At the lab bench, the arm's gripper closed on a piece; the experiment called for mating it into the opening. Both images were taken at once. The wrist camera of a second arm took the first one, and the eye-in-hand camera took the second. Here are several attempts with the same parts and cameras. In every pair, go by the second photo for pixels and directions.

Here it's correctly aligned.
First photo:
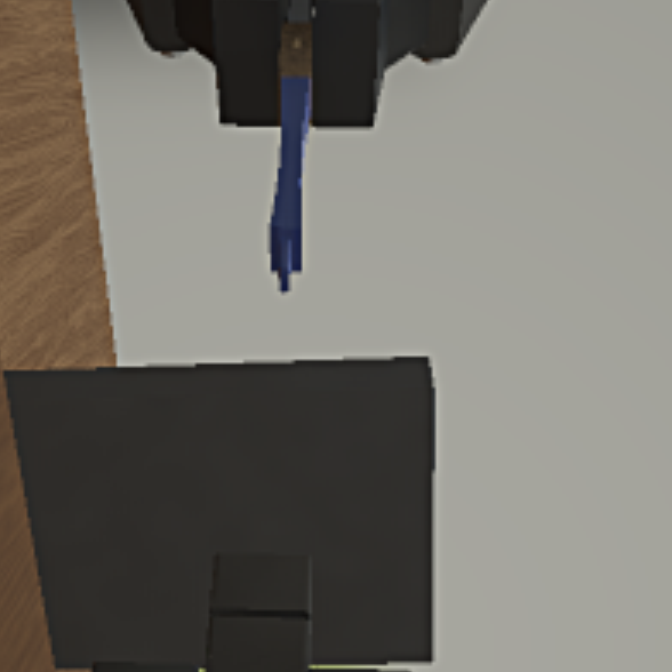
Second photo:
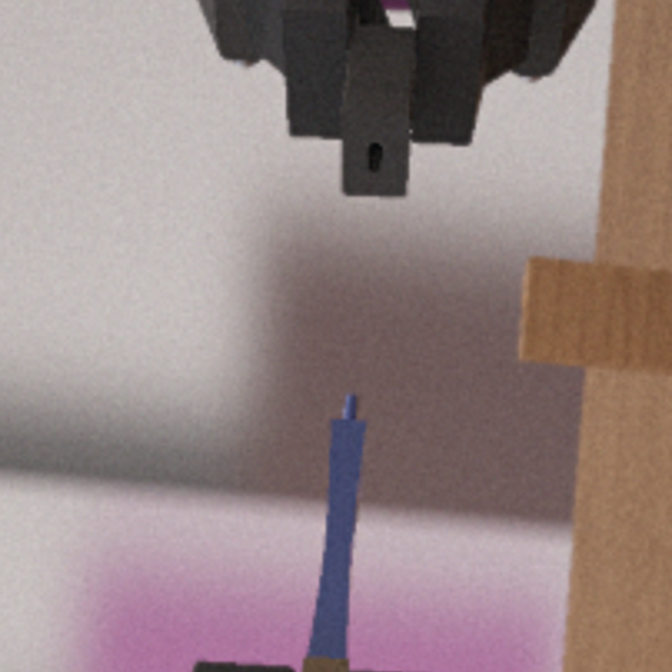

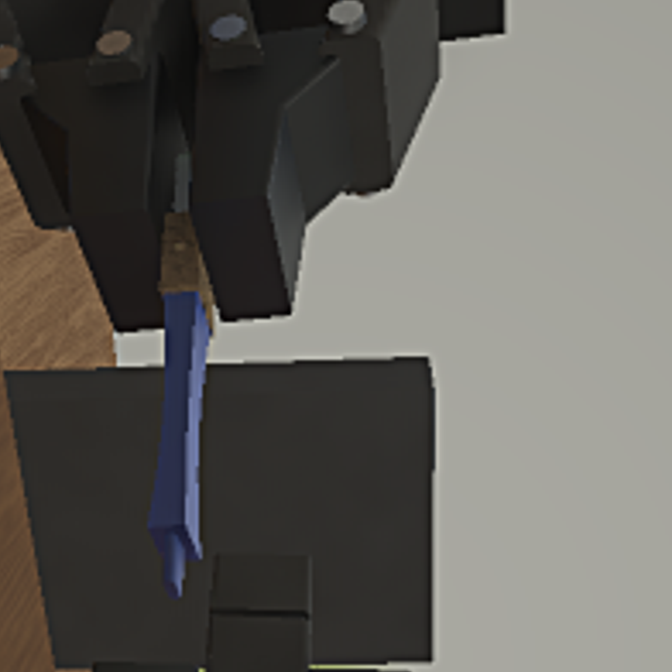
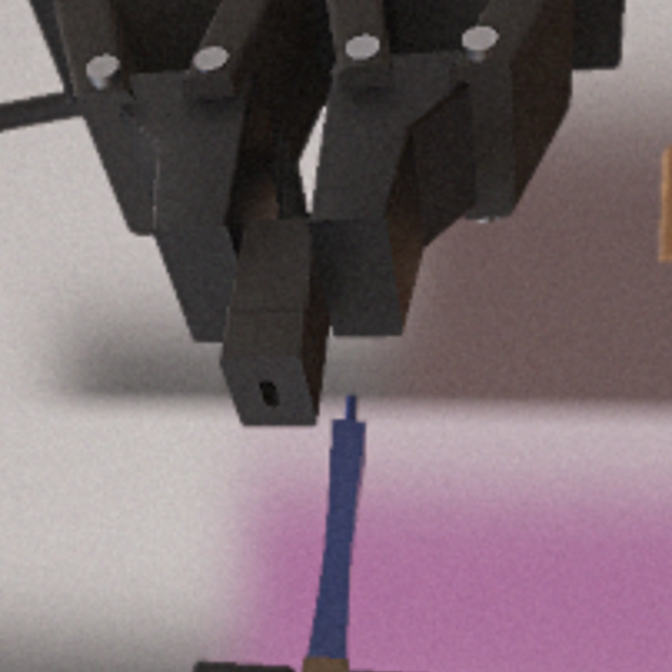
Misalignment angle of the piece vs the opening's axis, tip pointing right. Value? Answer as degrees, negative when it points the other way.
-1
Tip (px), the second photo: (352, 405)

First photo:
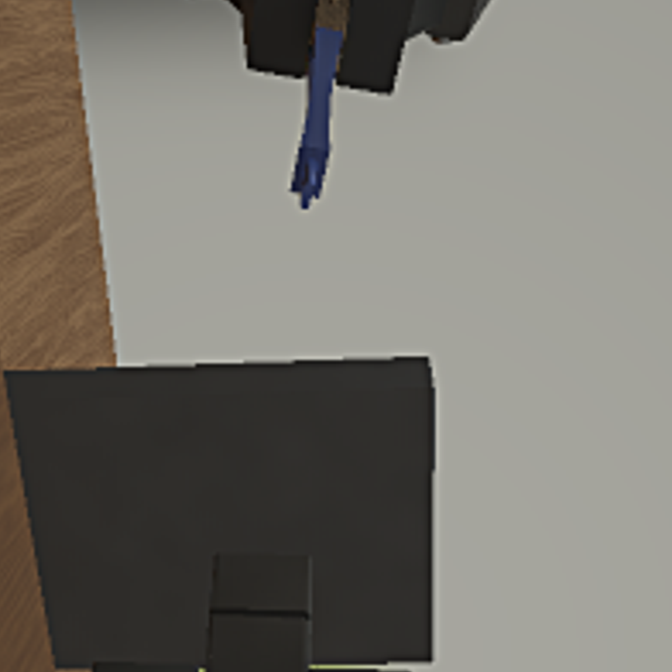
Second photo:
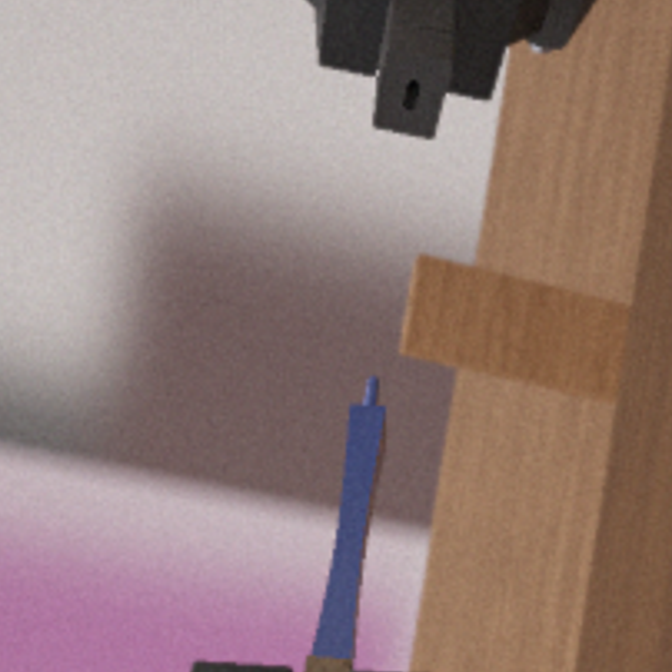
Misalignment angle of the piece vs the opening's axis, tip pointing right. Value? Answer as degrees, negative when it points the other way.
3
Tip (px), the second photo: (374, 387)

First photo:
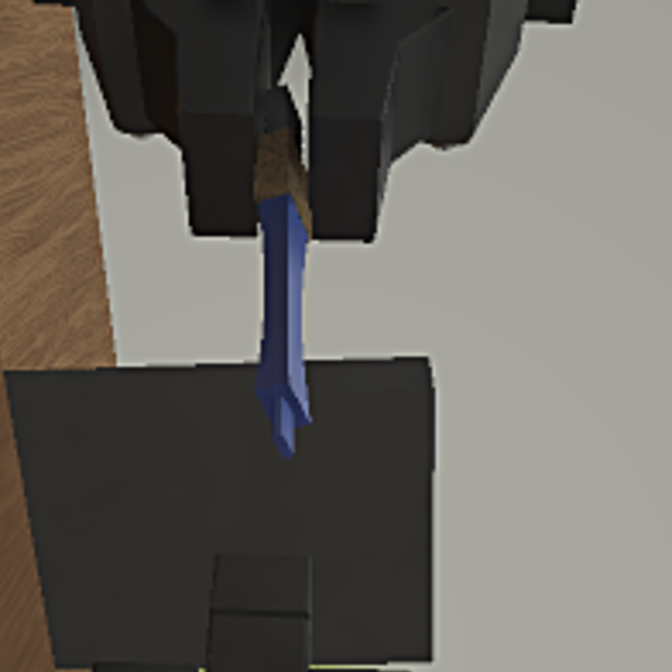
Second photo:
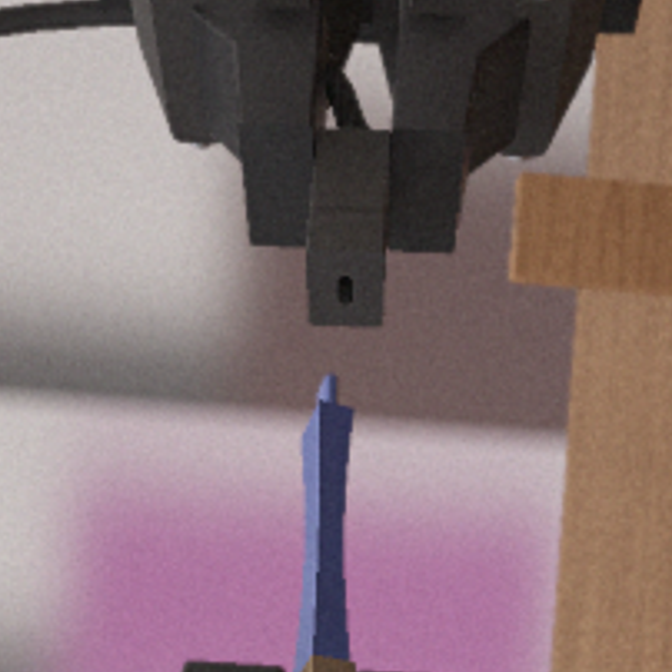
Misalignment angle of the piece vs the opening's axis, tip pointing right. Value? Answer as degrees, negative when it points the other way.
-2
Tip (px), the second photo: (328, 384)

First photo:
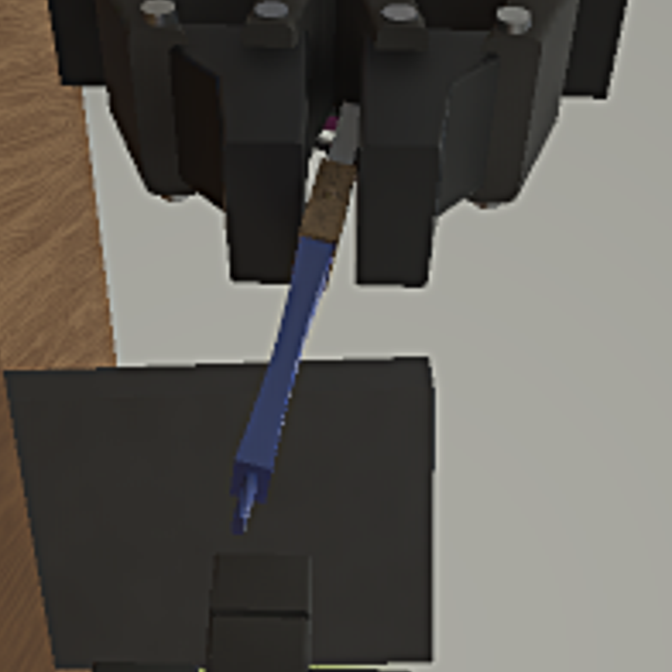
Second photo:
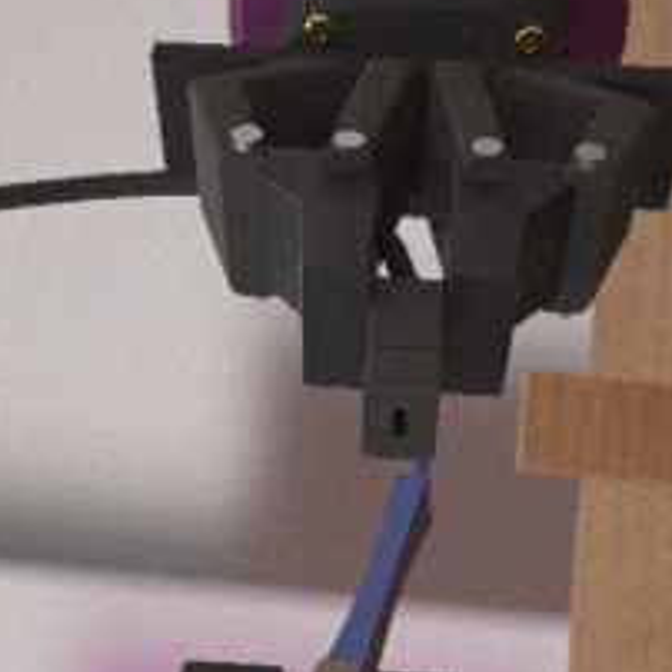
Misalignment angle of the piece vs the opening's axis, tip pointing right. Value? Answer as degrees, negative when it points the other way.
10
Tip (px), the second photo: (423, 469)
